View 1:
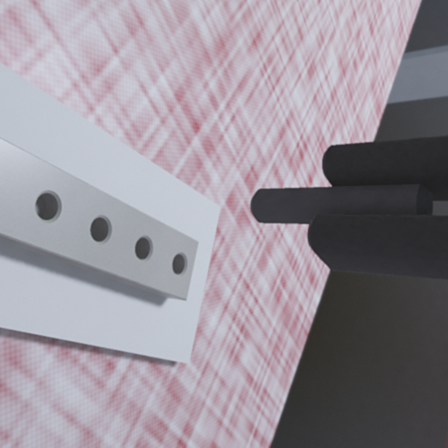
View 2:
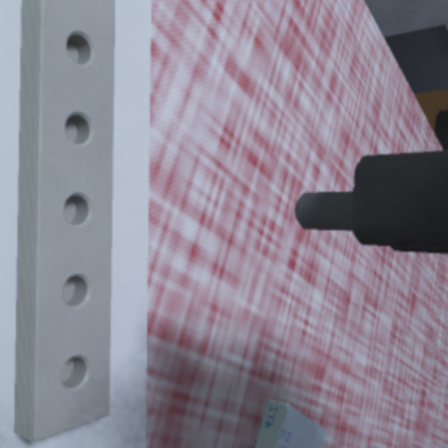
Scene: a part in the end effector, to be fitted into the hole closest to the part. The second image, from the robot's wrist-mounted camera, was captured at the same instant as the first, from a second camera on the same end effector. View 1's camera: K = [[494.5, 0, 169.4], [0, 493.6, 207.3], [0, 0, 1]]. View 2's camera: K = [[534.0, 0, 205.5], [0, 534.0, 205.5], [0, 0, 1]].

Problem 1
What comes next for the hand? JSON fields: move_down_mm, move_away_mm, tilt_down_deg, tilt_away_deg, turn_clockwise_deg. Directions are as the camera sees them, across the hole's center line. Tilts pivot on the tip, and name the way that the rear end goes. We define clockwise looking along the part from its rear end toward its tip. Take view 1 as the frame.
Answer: {"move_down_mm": 0.1, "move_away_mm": -0.1, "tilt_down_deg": 0, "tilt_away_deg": 0, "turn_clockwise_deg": 0}
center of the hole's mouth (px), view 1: x=48, y=206
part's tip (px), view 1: x=255, y=205
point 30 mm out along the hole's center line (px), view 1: x=110, y=206
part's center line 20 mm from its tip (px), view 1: x=339, y=205
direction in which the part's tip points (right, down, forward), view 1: [-0.78, 0.00, 0.63]
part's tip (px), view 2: x=300, y=210
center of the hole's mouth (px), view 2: x=78, y=210
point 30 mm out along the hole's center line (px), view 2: x=145, y=210
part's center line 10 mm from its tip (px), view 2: x=343, y=211
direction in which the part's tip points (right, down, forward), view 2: [-0.77, 0.00, 0.64]
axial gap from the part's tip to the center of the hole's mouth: 79.2 mm
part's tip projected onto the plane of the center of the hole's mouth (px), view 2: x=78, y=210
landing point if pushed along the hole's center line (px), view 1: x=48, y=206
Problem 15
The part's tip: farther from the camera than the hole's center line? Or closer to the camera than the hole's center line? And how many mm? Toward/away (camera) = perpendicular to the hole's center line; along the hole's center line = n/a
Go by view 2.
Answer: 0.1 mm closer
